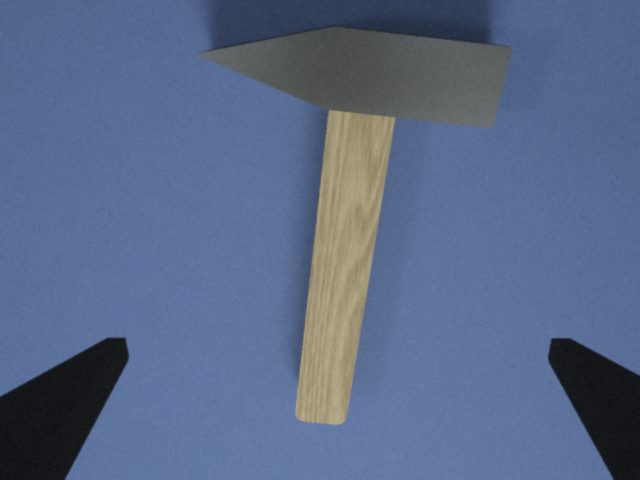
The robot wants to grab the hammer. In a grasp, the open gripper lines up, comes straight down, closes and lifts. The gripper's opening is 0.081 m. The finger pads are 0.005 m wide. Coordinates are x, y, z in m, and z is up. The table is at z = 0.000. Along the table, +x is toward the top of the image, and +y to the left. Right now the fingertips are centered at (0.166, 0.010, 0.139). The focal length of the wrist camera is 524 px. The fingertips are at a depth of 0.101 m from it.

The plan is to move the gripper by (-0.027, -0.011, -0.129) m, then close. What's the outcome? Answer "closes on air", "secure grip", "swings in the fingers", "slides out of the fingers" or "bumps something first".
swings in the fingers

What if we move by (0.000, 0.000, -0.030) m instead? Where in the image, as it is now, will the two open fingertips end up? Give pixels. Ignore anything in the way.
(171, 274) and (502, 274)

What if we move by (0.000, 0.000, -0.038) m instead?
(180, 260) and (493, 260)
